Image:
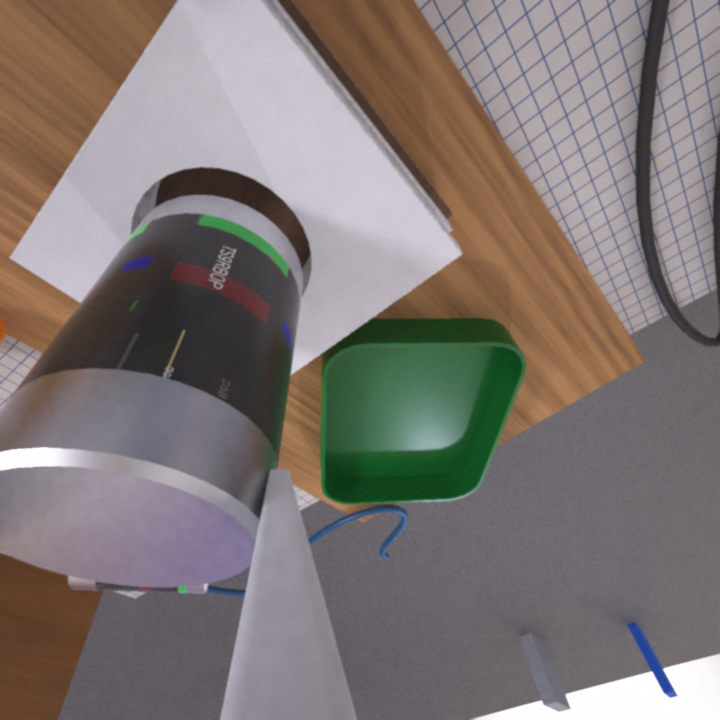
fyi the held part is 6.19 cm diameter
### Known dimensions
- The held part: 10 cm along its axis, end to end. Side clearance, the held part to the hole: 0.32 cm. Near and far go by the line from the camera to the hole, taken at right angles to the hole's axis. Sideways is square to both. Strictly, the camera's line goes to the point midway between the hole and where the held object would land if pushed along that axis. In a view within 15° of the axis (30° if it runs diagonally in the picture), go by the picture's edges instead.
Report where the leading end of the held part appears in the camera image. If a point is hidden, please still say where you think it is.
(221, 273)
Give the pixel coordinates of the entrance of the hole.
(223, 258)
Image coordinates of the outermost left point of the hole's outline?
(132, 217)
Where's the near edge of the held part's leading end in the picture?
(247, 209)
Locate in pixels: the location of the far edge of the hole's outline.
(198, 320)
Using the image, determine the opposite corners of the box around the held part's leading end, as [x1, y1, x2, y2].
[141, 198, 297, 331]
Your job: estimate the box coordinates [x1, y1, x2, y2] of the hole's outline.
[131, 167, 310, 328]
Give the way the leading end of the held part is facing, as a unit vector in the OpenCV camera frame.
[0.01, -0.70, 0.71]
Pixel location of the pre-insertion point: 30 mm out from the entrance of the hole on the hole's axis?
(205, 302)
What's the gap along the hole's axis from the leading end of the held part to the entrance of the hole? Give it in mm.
8.1 mm
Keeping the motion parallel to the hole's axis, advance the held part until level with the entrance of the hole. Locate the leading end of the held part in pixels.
(225, 262)
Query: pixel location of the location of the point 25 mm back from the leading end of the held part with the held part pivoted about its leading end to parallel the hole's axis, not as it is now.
(205, 312)
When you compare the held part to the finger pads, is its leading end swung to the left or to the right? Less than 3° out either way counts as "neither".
neither
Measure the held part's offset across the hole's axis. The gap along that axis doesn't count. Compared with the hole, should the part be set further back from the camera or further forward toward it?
Further forward
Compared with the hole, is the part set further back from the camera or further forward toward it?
Further back
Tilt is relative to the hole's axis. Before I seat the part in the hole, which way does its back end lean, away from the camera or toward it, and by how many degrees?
Away from the camera, by 3 degrees.
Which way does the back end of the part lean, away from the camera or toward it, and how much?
Away from the camera, 3 degrees.
